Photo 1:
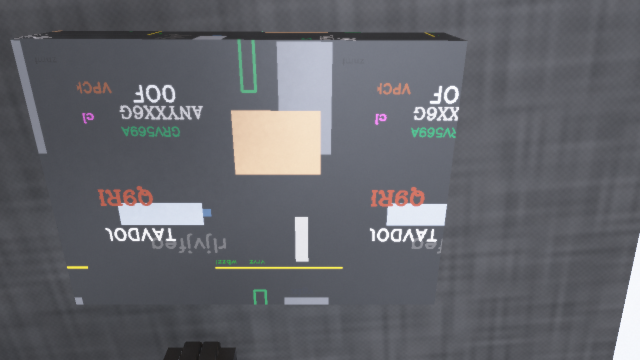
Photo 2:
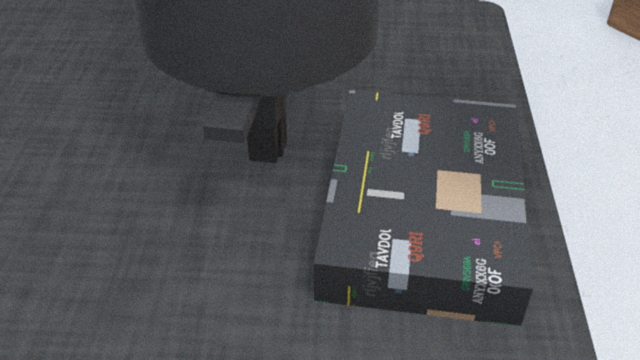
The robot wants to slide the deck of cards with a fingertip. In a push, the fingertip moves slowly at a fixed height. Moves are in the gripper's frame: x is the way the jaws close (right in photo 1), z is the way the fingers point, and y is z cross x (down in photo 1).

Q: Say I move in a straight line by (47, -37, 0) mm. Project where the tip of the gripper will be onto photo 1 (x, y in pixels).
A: (357, 257)

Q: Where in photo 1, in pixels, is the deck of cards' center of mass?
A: (253, 173)

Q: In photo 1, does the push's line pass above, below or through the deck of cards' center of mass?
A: Below it

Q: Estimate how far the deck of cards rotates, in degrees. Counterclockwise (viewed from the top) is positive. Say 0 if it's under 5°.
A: 17

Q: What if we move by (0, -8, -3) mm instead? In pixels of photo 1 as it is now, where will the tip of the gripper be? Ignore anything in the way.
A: (200, 346)
